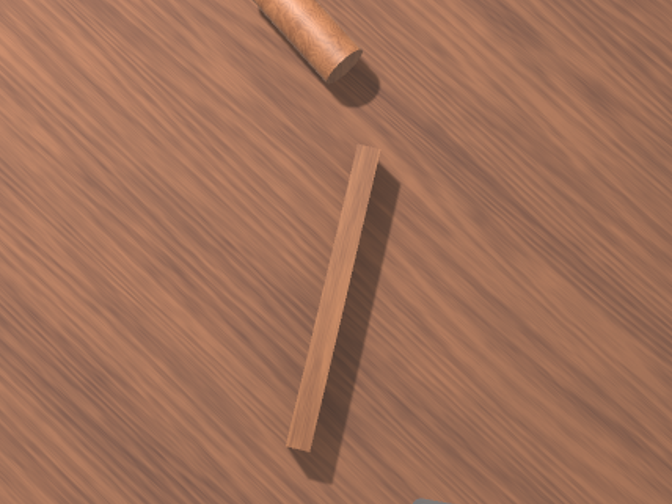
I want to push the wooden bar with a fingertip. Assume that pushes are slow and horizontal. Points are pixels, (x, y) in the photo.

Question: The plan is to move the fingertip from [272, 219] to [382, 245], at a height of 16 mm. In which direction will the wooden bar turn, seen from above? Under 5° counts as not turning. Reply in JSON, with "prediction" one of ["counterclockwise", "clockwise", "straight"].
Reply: {"prediction": "clockwise"}
